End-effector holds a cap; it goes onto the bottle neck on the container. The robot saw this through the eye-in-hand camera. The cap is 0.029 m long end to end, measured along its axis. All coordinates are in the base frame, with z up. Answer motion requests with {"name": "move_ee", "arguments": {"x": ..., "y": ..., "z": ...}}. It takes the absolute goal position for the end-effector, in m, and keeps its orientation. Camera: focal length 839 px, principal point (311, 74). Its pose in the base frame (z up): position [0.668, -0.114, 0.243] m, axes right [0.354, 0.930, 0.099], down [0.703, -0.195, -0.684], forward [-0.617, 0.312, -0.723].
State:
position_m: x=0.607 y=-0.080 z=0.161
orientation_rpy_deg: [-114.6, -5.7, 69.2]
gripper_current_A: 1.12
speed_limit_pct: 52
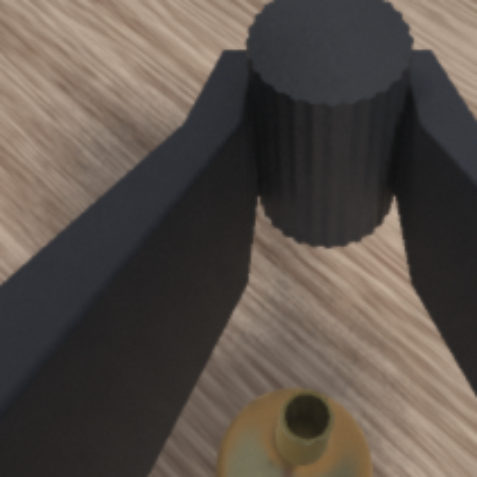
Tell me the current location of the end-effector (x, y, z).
x=0.607 y=-0.080 z=0.161
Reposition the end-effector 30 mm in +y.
{"name": "move_ee", "arguments": {"x": 0.607, "y": -0.050, "z": 0.161}}
